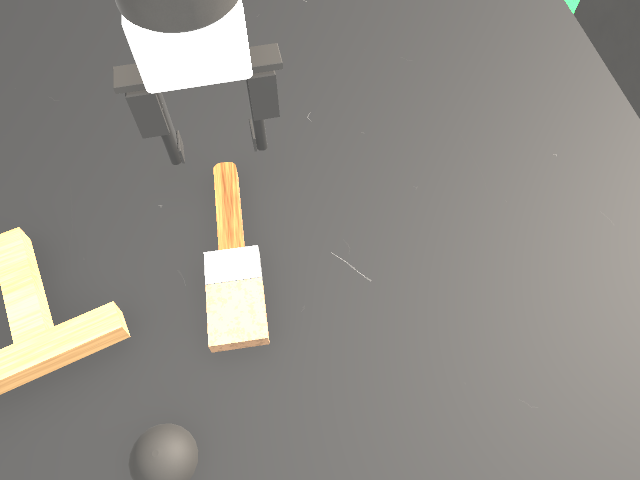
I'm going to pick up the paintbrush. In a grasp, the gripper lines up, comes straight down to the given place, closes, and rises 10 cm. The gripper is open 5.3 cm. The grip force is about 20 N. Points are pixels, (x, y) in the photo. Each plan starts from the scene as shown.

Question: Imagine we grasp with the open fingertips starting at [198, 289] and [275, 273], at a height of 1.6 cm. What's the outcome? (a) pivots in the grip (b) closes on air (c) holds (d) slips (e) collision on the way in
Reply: b

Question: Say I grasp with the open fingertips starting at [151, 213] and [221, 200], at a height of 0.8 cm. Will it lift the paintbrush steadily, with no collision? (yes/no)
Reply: no

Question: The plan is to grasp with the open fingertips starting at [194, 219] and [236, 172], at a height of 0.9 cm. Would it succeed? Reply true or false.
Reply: false

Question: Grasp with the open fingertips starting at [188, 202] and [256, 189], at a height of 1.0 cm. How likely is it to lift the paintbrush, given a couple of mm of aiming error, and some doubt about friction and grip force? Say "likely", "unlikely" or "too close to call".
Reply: too close to call

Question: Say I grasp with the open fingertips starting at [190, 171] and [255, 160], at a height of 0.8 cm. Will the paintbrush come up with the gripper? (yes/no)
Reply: yes

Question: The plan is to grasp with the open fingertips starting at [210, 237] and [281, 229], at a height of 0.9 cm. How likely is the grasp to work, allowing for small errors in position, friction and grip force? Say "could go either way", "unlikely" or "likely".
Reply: likely

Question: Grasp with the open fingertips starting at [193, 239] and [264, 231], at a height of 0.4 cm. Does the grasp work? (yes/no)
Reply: yes

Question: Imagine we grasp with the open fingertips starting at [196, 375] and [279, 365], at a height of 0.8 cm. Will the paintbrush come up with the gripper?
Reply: No.
